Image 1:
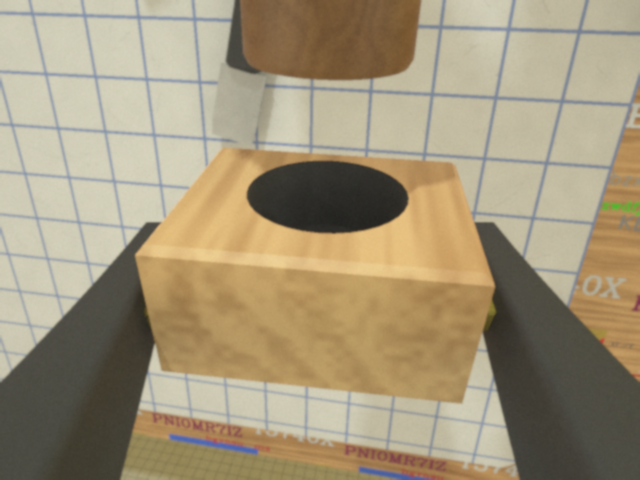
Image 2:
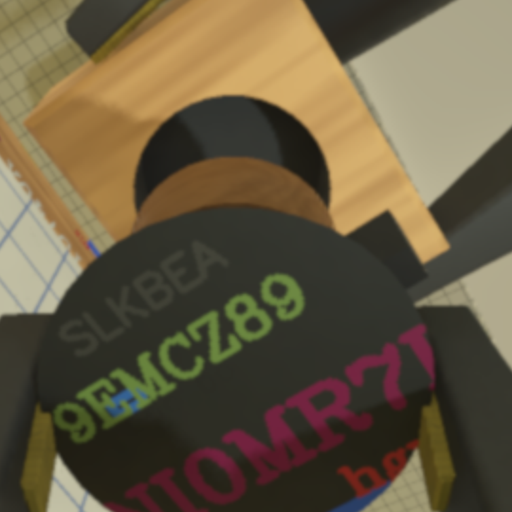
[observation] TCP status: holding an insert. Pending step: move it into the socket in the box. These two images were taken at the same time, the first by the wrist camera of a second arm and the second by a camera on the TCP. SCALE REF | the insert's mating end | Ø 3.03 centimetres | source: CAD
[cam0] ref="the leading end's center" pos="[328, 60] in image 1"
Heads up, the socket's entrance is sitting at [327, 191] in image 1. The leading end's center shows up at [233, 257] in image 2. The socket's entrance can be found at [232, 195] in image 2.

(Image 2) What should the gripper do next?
It's lined up and straight, so slide it straight in.
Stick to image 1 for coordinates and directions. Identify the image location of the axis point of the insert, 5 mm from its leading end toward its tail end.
[329, 30]
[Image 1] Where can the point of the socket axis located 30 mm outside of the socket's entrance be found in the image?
[332, 36]
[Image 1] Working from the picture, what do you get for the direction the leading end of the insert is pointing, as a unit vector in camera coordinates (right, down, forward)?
[-0.03, 0.85, 0.53]
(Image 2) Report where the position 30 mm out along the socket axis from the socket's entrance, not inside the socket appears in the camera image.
[233, 262]
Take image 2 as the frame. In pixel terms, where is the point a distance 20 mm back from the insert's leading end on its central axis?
[234, 317]
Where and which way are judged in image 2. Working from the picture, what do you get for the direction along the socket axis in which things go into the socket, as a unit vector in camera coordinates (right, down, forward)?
[0.00, -0.46, 0.89]
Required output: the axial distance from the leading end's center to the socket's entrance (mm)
25.9 mm
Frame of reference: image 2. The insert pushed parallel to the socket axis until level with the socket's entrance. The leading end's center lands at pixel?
[232, 199]
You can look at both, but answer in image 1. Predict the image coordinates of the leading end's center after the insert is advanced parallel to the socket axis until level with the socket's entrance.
[324, 190]
